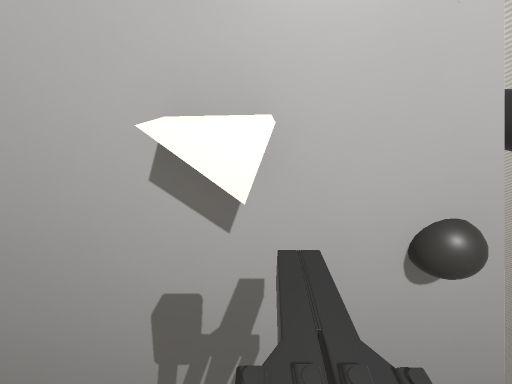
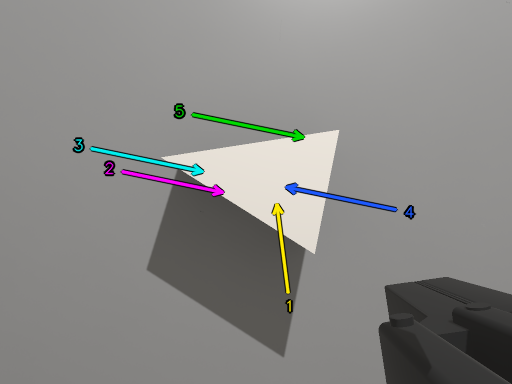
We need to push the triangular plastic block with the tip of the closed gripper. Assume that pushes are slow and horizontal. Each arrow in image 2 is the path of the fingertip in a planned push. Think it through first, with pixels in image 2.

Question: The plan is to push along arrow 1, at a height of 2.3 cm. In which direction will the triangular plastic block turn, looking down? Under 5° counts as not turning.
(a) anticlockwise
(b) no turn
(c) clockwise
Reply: Center of mass: (270, 183)
Path: (288, 292) to (276, 205)
Looking along the push, its line passes 0.1 cm right of the center of mass.
The fingertip meets that side 39° from head-on, so it slides along it, and the force ends up right of the center of mass.
That turns it counterclockwise.
Answer: a
